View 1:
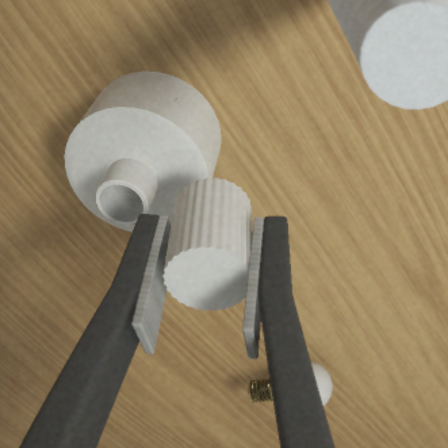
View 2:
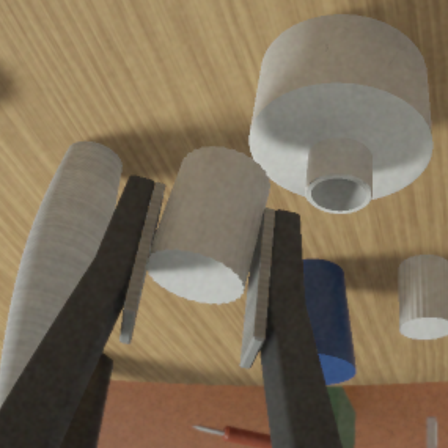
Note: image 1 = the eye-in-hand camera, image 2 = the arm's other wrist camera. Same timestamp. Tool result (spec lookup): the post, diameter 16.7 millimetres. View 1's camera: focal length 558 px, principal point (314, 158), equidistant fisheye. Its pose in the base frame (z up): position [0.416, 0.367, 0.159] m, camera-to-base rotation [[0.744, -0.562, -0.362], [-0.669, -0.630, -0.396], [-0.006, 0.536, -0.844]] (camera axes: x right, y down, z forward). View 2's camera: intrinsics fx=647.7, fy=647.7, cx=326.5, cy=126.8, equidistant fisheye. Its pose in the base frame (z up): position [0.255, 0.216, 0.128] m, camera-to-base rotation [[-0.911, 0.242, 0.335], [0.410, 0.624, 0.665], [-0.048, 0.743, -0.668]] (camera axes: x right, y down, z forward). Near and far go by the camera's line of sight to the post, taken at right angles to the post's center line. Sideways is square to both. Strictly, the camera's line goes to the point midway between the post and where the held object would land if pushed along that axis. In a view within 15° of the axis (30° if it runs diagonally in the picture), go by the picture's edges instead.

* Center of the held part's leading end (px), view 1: (213, 209)
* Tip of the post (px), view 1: (121, 203)
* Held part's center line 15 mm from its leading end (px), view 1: (210, 244)
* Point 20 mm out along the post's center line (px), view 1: (101, 248)
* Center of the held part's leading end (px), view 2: (225, 177)
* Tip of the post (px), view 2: (338, 195)
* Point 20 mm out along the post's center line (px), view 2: (335, 265)
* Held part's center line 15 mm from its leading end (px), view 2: (209, 228)
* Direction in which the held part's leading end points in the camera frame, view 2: [0.15, -0.71, 0.69]
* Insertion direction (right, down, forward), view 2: [0.05, -0.74, 0.67]
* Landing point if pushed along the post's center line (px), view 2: (227, 170)
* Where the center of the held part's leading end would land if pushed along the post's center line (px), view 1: (214, 204)

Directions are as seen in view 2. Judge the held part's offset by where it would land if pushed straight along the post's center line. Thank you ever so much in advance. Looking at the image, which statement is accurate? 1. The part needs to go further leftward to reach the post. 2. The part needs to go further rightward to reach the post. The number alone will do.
2

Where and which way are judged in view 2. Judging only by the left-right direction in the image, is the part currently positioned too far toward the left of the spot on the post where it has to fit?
Yes

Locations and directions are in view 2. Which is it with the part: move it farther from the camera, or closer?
Move it farther from the camera, 5.1 mm.

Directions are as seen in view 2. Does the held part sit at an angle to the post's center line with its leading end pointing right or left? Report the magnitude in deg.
6° right

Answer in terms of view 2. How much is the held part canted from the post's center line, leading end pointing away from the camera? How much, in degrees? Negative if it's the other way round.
1

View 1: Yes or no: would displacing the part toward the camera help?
No

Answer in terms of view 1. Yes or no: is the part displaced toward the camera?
Yes
